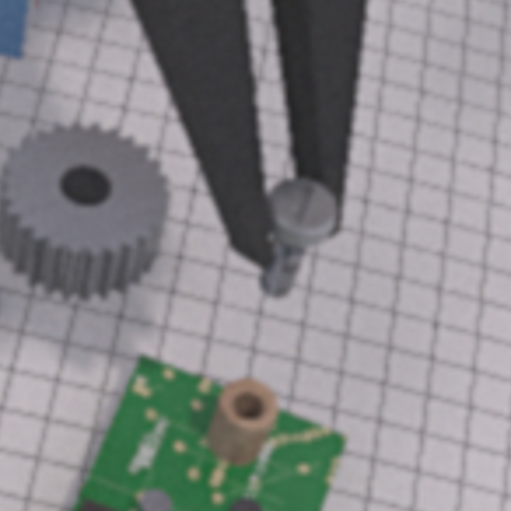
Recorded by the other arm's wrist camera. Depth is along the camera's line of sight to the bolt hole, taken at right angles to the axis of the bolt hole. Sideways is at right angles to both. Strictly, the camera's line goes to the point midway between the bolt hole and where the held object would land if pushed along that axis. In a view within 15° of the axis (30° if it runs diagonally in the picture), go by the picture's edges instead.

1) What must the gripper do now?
Move the grasped screw 2.9 mm right and 1.3 mm away from the camera. Then guide it straight in.
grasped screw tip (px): (274, 285)
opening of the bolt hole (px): (249, 403)
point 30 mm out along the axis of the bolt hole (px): (282, 314)
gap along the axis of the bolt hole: 38.8 mm
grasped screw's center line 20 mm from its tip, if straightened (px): (299, 215)
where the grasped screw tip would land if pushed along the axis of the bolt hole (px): (233, 403)
